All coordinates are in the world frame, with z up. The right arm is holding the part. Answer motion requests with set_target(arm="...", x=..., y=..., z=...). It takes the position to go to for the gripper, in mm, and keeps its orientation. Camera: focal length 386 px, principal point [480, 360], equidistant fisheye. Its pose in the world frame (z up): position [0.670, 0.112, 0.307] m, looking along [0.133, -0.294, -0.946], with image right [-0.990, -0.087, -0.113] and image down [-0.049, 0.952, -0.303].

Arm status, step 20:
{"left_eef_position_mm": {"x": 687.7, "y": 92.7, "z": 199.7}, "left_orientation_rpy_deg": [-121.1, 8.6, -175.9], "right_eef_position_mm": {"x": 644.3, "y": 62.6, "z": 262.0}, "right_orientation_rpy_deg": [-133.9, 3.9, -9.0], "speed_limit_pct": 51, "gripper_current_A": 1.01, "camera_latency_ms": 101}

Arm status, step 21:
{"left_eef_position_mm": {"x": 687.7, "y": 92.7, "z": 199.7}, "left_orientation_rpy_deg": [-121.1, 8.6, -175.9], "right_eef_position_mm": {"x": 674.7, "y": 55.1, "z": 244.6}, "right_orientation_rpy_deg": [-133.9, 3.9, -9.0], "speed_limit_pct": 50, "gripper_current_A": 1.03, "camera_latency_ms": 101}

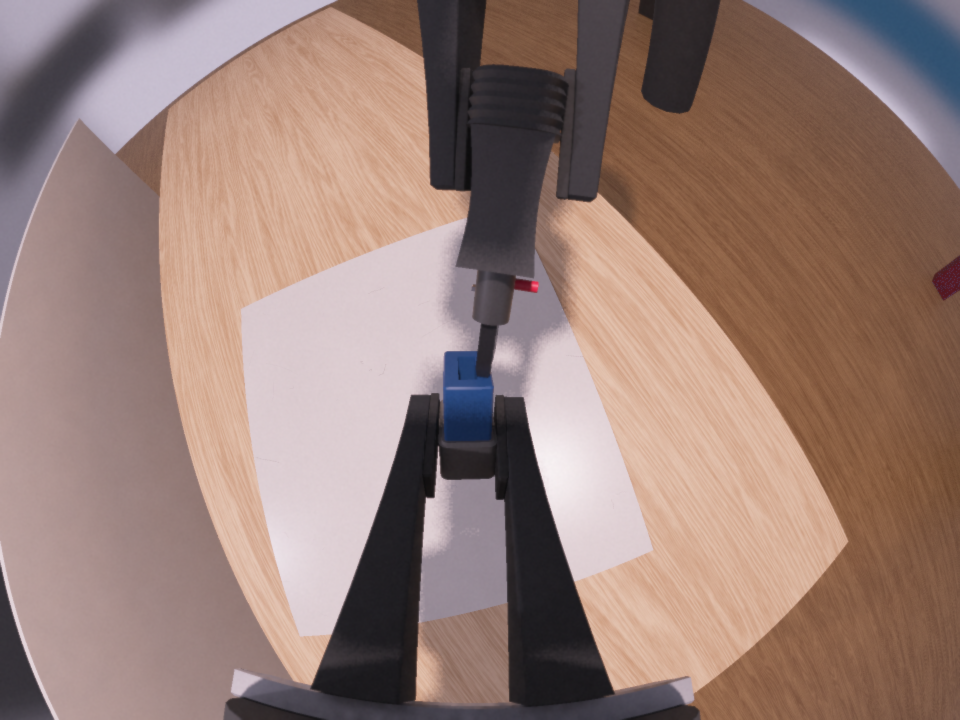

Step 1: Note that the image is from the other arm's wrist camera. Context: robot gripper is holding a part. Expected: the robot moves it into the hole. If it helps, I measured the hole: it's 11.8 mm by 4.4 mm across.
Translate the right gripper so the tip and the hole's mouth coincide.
set_target(arm="right", x=679.1, y=54.9, z=244.2)
